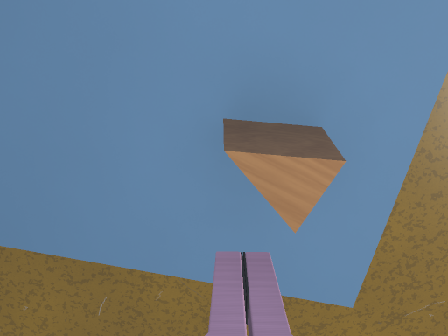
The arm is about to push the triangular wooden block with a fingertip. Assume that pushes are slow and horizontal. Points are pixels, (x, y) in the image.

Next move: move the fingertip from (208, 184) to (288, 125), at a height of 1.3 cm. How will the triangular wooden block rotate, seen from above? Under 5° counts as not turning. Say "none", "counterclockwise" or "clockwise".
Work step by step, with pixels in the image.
In the image, it goes mostly right.
The center of mass is at (281, 162). Projected to the push's height, it's at (279, 156).
The push's line passes above the center of mass.
Pushing right, above the center of mass, turns it clockwise.
Answer: clockwise
